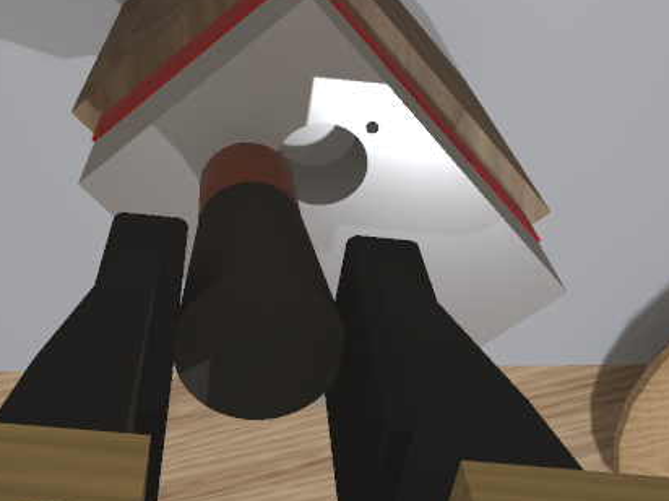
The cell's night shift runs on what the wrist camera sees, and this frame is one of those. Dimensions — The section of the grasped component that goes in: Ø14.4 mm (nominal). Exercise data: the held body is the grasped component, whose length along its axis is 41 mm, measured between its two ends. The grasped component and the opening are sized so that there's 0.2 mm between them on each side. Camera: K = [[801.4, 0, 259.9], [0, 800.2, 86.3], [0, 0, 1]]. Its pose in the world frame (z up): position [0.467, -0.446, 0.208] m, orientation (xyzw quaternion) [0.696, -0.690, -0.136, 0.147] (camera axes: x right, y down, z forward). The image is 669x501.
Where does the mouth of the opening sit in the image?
(321, 165)

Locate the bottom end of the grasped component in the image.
(246, 183)

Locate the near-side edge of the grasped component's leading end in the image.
(242, 143)

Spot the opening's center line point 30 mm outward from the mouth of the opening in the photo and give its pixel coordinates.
(341, 281)

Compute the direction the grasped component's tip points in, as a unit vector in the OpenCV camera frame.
[-0.05, -0.32, 0.95]

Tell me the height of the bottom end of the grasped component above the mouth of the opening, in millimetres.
4.1

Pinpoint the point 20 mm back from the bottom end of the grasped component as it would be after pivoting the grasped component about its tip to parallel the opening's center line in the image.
(246, 260)

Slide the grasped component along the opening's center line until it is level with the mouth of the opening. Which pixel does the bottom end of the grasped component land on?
(246, 170)

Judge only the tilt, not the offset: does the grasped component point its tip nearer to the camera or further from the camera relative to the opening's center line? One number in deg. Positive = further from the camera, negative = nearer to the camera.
+4

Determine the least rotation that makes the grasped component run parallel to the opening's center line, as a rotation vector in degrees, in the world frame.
[-2, -5, 0]

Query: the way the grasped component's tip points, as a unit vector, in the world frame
[-0.08, 0.04, -1.00]

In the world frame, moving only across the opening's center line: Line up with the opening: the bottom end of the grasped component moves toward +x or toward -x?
+x

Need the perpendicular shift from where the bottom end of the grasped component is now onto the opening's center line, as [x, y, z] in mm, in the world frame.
[1.1, -11.9, 0.0]

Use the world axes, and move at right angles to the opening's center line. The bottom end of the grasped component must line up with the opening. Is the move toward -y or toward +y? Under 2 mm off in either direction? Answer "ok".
-y
